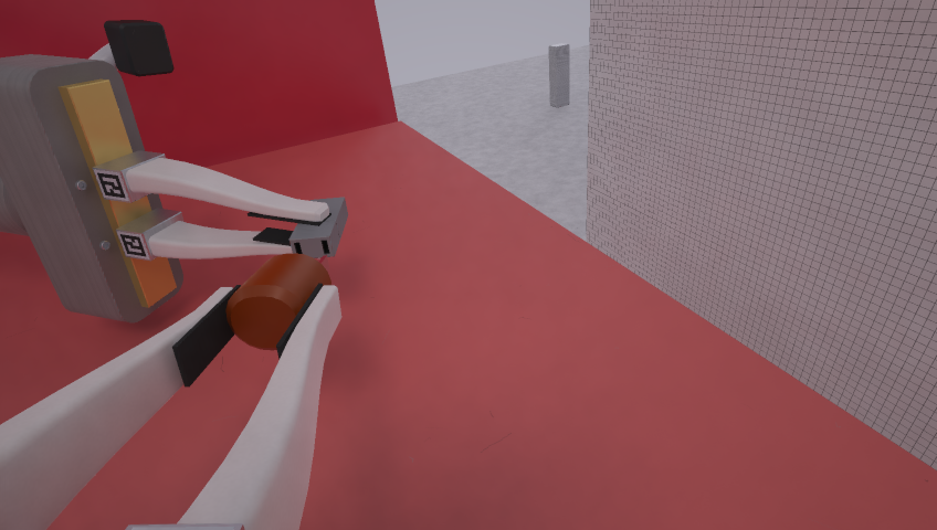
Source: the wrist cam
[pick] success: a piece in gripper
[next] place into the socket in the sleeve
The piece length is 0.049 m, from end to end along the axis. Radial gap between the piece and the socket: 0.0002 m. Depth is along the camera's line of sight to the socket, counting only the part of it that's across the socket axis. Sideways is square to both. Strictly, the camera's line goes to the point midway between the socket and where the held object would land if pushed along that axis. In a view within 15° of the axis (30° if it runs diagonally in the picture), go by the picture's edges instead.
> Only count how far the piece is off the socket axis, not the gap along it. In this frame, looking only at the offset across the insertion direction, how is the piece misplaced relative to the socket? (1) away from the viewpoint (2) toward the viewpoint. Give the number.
2
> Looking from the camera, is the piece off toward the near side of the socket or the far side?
Near side
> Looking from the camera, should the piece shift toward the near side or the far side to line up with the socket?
Far side
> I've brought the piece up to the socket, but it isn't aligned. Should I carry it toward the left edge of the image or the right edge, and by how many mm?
The left edge, 2.3 mm
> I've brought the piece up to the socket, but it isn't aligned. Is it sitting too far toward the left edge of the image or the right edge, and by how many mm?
The right edge, 2.3 mm
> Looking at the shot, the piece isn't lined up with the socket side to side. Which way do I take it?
Left
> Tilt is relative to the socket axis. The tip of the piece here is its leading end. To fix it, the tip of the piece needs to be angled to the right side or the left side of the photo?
It needs to be angled to the left side.
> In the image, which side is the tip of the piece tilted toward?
Right
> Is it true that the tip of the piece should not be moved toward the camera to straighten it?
No
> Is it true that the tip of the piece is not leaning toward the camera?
Yes
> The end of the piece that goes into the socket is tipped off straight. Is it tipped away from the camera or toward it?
away
